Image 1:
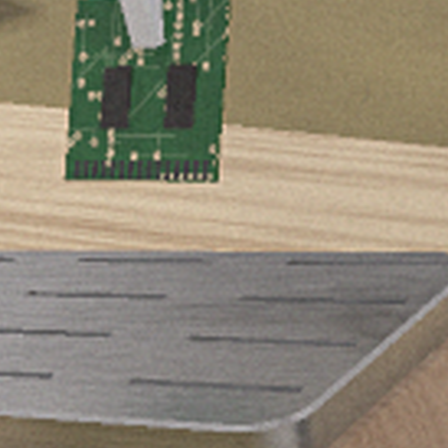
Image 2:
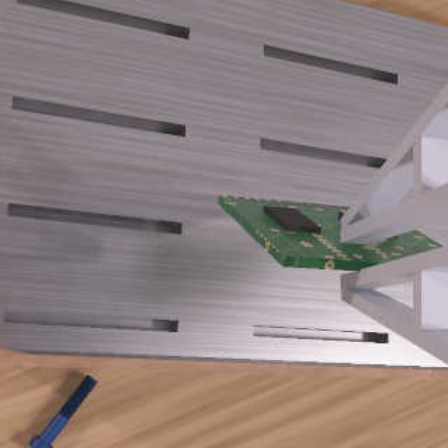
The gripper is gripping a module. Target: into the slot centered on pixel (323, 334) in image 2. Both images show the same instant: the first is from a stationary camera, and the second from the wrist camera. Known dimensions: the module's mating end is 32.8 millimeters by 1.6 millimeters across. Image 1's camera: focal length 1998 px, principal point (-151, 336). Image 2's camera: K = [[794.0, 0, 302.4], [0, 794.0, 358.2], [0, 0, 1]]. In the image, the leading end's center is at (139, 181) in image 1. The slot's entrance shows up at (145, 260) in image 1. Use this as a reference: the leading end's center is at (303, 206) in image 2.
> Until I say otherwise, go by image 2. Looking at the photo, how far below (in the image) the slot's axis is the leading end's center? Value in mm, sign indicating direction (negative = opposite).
-26.2

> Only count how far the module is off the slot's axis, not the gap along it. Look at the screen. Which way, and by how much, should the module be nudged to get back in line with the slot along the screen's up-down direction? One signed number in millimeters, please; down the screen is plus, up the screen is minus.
+26.2 mm

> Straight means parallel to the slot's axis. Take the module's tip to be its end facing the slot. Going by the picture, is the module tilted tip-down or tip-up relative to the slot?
tip-up

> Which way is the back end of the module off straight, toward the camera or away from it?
Toward the camera, by 8°.

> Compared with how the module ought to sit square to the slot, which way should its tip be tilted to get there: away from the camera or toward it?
Toward it

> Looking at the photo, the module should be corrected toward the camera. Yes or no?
No

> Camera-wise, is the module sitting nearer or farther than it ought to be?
nearer
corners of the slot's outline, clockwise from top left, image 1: (75, 262), (81, 258), (218, 259), (212, 263)
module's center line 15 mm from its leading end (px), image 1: (144, 103)
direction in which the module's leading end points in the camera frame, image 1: [-0.07, 1.00, 0.00]
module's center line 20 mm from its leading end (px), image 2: (345, 237)
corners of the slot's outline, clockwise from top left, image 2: (253, 325), (388, 333), (388, 343), (253, 336)
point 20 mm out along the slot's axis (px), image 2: (368, 332)
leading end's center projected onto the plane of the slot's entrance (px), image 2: (254, 225)
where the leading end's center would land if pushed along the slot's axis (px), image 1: (161, 301)
